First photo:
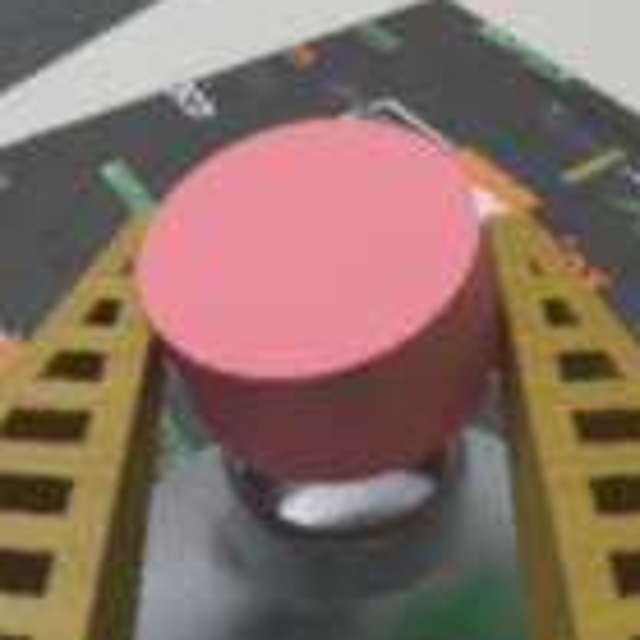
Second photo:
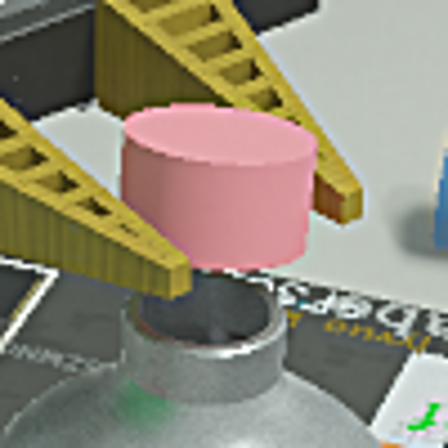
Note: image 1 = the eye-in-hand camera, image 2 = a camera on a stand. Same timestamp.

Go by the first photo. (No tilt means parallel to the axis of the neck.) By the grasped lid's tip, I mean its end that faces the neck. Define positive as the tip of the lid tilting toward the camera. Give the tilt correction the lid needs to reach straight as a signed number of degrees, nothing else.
7
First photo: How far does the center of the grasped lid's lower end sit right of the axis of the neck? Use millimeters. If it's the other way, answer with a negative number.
0.6
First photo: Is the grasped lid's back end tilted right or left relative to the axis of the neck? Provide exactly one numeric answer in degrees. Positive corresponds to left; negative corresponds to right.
9
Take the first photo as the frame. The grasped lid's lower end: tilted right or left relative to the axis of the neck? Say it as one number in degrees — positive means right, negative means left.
9
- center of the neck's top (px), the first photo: [343, 447]
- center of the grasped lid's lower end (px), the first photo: [343, 353]
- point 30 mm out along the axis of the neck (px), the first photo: [328, 224]
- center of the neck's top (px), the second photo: [205, 310]
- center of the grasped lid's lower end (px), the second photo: [210, 240]
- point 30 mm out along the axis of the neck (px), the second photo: [216, 141]
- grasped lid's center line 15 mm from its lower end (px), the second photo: [219, 147]
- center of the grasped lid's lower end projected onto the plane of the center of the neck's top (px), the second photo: [205, 313]
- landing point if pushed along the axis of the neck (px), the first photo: [348, 442]
